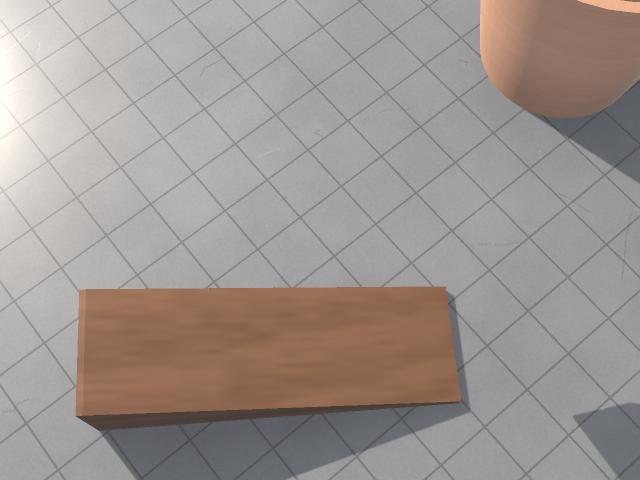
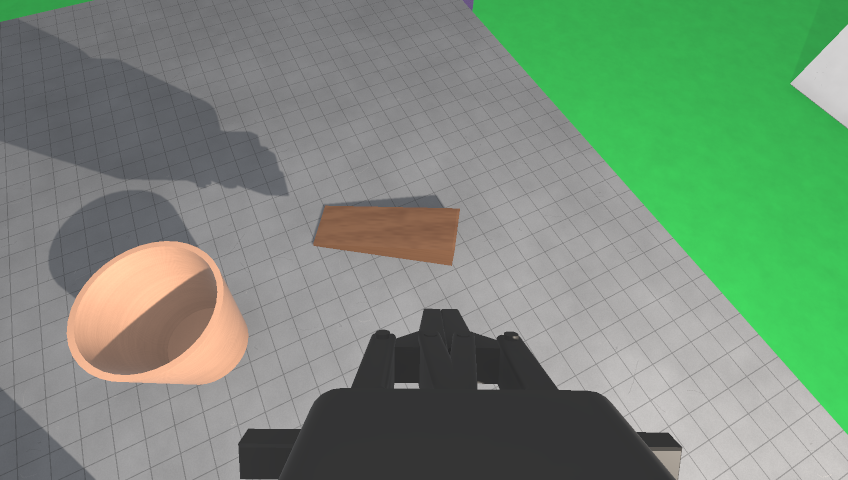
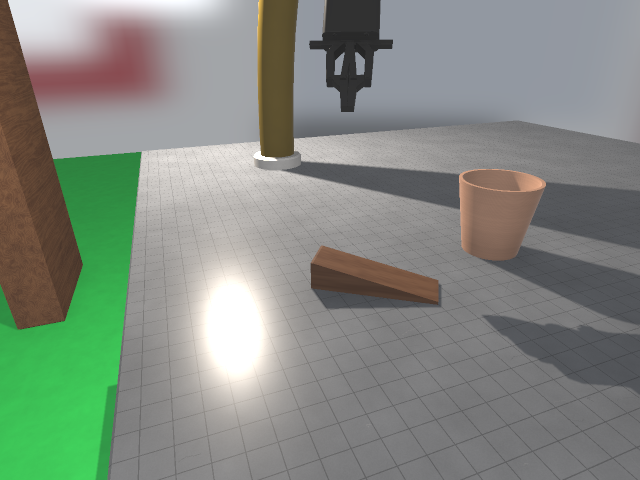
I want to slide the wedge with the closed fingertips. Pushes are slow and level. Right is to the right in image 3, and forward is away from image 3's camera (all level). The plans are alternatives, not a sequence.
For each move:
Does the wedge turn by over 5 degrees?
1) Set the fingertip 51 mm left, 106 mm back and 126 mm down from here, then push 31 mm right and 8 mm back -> No.
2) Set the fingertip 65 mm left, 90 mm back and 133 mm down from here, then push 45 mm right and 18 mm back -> No.
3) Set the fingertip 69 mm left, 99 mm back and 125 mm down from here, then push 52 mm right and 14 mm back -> No.
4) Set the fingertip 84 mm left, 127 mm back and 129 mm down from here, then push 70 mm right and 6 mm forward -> No.
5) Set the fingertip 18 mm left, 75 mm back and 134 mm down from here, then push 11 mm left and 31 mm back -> Yes.
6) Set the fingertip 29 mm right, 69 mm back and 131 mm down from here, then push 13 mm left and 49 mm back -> Yes.
